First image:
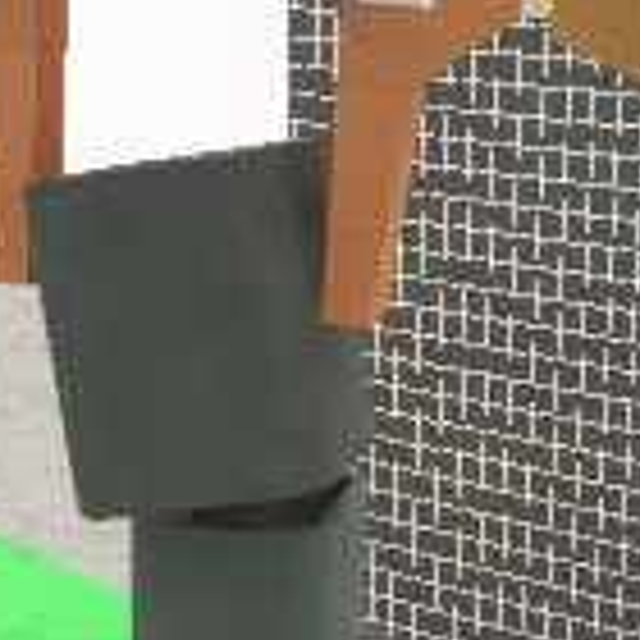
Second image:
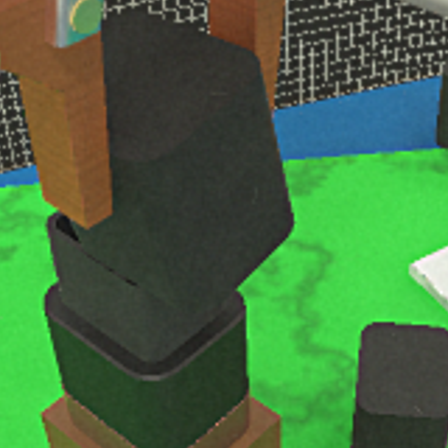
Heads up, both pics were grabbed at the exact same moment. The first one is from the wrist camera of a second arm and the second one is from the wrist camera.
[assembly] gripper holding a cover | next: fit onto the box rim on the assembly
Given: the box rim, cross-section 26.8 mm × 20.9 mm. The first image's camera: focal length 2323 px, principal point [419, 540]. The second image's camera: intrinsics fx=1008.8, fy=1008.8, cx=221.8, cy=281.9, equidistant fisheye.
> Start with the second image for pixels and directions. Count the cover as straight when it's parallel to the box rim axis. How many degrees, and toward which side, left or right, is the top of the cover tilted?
10 degrees, left
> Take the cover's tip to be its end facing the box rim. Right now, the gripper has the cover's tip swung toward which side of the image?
Right
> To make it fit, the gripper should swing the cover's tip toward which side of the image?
Left
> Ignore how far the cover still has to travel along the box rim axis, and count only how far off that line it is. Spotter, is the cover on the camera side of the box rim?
Yes
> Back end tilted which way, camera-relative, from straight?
Toward the camera.
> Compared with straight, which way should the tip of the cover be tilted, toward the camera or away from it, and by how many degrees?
Toward the camera, 4°
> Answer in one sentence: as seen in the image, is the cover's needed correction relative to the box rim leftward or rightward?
Its needed correction is leftward.
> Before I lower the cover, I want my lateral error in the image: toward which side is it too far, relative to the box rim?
The right.
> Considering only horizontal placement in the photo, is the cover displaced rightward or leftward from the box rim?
It's displaced rightward.
